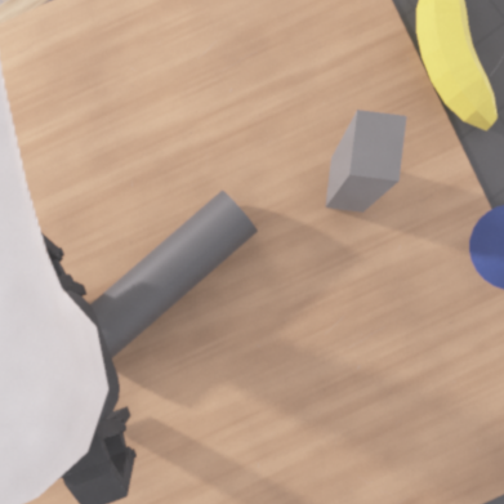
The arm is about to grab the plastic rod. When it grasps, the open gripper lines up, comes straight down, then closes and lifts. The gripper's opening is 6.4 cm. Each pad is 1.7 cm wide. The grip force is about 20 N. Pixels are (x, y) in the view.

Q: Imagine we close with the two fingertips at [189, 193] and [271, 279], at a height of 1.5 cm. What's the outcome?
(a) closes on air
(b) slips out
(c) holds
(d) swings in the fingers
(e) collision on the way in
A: c
